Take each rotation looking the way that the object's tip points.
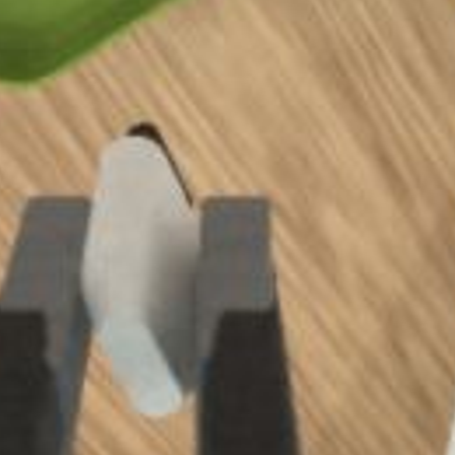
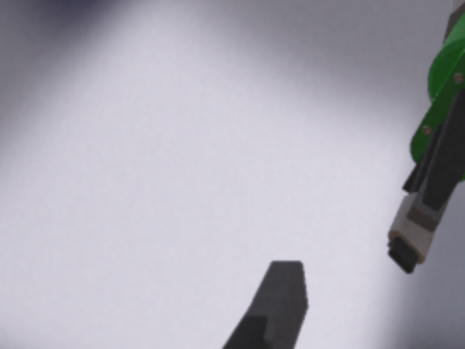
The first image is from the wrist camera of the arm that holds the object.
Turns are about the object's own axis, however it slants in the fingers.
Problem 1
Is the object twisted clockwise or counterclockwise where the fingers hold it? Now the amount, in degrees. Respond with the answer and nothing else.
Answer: 22° counterclockwise
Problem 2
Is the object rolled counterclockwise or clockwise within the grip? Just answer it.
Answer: Counterclockwise
